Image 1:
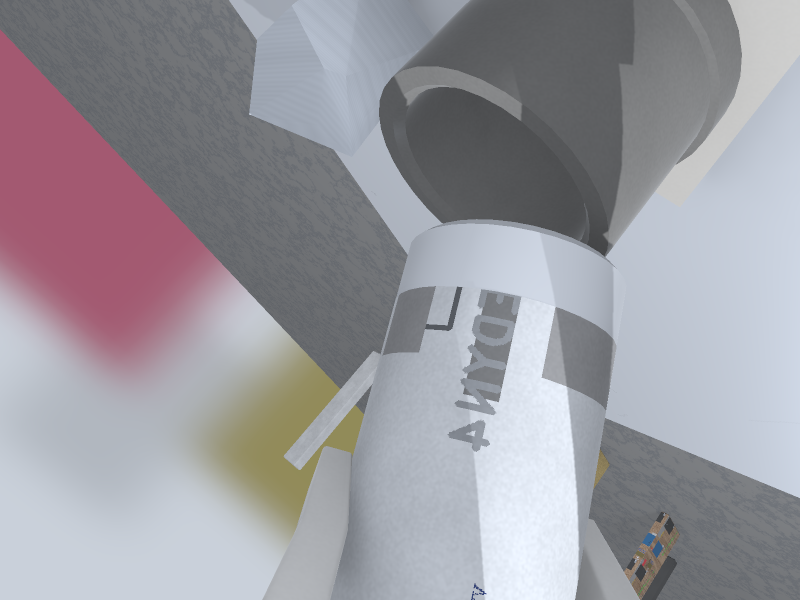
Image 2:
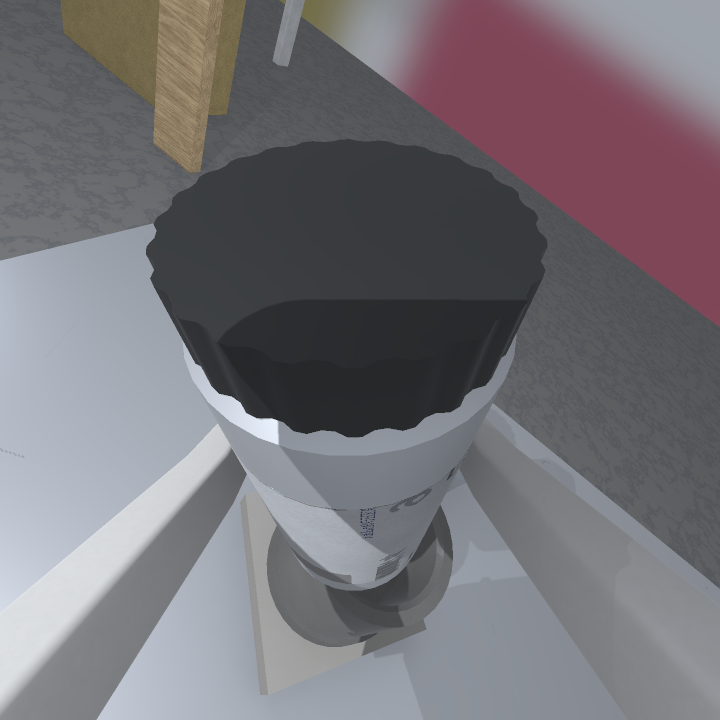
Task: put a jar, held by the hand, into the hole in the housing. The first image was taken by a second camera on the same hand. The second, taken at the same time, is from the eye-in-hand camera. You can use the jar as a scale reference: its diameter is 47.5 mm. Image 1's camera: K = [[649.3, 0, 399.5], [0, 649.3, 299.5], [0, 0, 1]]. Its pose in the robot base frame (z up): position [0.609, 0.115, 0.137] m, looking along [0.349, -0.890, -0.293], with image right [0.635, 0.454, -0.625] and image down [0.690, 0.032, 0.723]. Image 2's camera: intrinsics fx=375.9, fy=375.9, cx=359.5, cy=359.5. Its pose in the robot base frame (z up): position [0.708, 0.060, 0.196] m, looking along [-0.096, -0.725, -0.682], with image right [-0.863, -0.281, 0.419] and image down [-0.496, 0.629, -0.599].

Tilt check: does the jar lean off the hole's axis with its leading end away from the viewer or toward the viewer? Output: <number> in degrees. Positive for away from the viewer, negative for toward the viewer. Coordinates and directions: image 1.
0
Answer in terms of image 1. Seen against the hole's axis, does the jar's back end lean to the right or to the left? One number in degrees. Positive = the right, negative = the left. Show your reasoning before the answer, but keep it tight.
Leading end at [515, 265]
50 mm back along its center line: [465, 493]
If it were straight, that would be at [371, 442]
The difference has a component of 105.1 px to the right
At about 5.04 px/mm, that's 105.1 / 5.04 = 20.9 mm
Its back end leans asin(20.9 / 50) = 25° that way, so its leading end points to the left
Answer: 25
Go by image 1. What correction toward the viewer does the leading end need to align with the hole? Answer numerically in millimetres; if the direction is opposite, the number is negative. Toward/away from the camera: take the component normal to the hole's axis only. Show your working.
Image 1: leading end at [515, 265], hole at [484, 184]
Image 2: leading end at [354, 513], hole at [385, 529]
Let g be the gap along the axis, d the offset away from image 1's camera, and s the offset to the right in image 1
s ≈ 16.8 mm
In image 1 it looks 8.7 mm out along the axis: 0.87 g + 0.49 d - 0.03 s = 8.7
In image 2 it looks -9.8 mm across the axis (down is positive): -0.89 d - 0.45 s = -9.8
Solving: g = 9.2 mm, d = 2.5 mm
Answer: 2.5
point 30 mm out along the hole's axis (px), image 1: [400, 280]
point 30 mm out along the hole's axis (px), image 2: [427, 503]
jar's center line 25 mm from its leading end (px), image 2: [354, 487]
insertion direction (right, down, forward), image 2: [-0.42, 0.60, 0.68]
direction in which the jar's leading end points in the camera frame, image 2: [-0.01, 0.63, 0.78]
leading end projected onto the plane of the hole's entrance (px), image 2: [344, 521]
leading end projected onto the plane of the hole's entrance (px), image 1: [539, 236]
